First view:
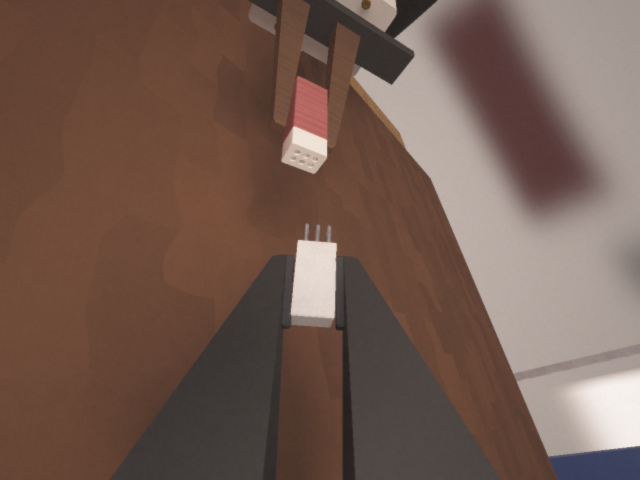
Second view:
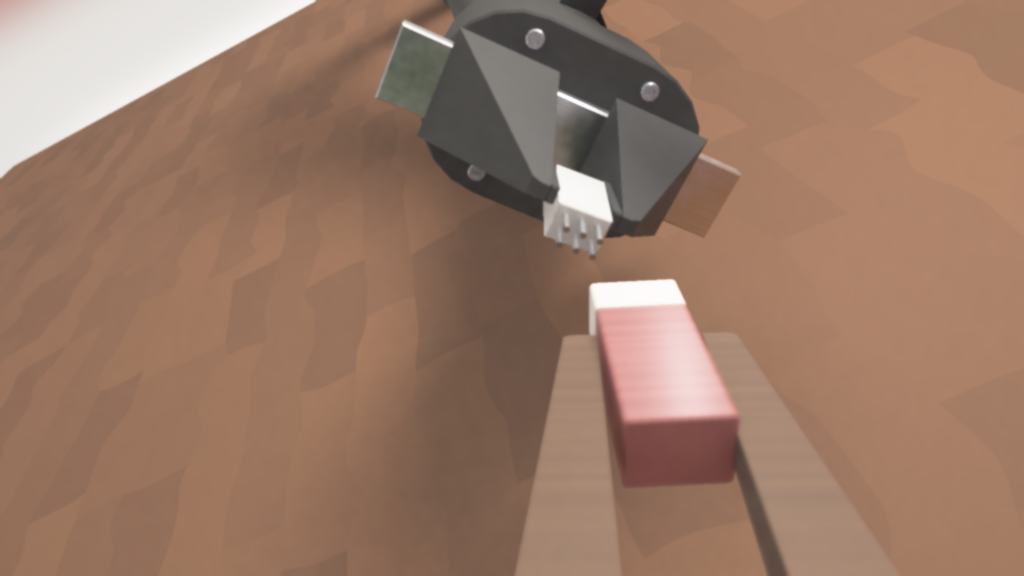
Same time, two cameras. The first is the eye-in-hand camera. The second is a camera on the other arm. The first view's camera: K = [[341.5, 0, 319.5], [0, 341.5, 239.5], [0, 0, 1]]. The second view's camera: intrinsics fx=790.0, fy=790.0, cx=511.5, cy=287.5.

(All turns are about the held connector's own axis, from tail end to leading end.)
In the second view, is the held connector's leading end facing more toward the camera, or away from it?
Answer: toward
